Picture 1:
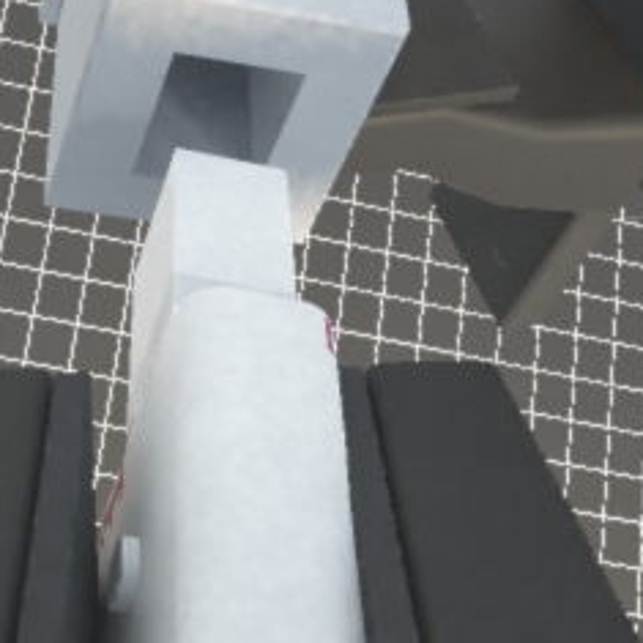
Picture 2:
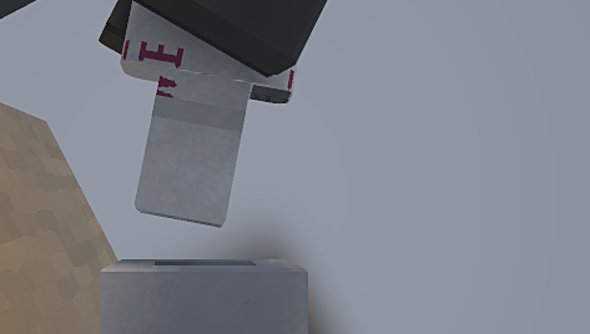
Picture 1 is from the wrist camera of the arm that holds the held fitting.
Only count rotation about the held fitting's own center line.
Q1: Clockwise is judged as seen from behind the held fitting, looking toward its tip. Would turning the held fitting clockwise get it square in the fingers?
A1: No

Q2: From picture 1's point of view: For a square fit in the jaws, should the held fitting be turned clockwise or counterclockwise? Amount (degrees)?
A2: Counterclockwise, 16°
